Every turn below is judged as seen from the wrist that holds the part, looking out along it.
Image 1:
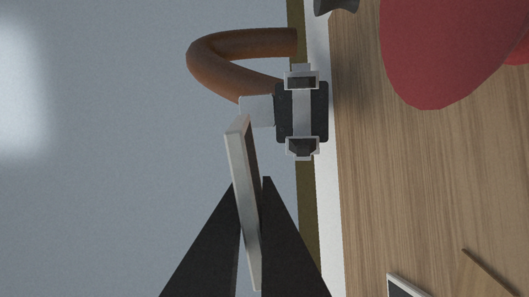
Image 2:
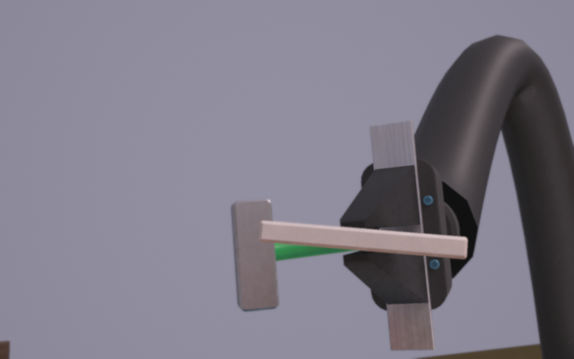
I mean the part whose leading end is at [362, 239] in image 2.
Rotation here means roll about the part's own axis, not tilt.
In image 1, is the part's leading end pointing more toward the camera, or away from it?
away

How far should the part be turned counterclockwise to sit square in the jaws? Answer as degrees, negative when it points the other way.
-9
